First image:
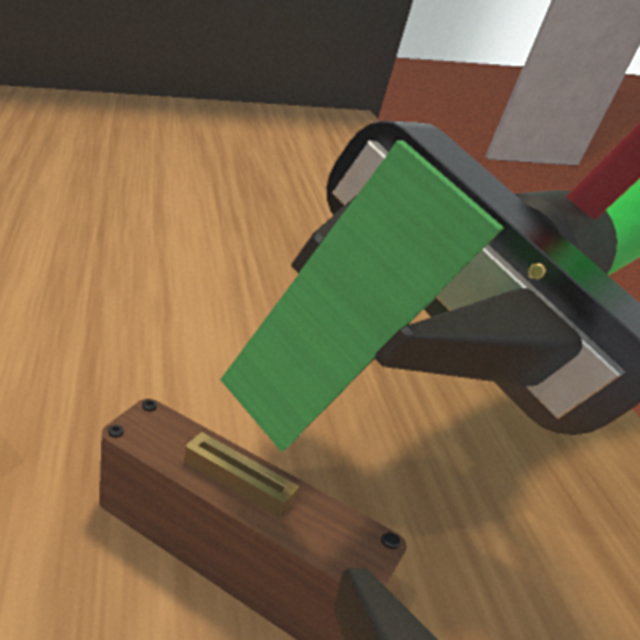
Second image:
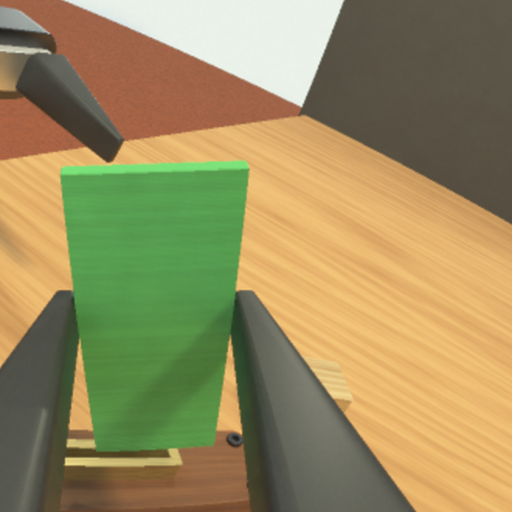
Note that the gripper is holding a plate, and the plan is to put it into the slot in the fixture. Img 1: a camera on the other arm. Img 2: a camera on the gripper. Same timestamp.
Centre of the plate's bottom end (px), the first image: (251, 414)
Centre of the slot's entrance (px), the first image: (240, 465)
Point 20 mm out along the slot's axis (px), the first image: (251, 423)
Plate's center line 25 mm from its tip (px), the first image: (291, 367)
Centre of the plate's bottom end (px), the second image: (155, 445)
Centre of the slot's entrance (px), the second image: (119, 453)
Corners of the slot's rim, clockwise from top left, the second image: (64, 447), (167, 448), (170, 456), (66, 456)
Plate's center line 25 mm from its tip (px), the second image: (155, 396)
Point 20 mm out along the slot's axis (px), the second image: (137, 412)
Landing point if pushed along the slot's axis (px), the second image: (139, 476)
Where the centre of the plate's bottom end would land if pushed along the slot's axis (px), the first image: (243, 446)
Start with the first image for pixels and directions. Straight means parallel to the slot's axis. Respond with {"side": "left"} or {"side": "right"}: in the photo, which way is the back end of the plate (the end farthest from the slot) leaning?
{"side": "right"}
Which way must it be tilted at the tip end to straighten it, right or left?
right
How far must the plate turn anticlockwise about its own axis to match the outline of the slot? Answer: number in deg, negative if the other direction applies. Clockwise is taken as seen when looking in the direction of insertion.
10
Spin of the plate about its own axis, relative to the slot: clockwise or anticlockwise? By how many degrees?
Clockwise, 10 degrees
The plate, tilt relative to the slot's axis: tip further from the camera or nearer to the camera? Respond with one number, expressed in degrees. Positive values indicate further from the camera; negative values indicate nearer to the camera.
3
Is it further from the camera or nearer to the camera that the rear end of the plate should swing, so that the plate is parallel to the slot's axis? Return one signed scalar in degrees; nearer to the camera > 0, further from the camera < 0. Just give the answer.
-3
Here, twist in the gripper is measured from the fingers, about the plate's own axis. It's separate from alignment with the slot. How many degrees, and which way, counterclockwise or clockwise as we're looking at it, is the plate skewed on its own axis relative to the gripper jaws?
4 degrees counterclockwise
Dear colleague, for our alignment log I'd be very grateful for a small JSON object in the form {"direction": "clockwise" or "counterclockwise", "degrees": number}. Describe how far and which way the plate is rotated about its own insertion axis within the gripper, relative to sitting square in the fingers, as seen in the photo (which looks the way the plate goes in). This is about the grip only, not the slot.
{"direction": "counterclockwise", "degrees": 4}
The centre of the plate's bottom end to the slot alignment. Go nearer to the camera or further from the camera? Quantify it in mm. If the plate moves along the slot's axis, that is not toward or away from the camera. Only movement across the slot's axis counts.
Nearer, 10.1 mm
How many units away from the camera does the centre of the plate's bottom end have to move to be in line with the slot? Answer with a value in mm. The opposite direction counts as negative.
-10.1
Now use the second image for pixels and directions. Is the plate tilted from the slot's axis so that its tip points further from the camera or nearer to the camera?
Further
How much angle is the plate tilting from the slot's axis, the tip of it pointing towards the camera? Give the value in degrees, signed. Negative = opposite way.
-15
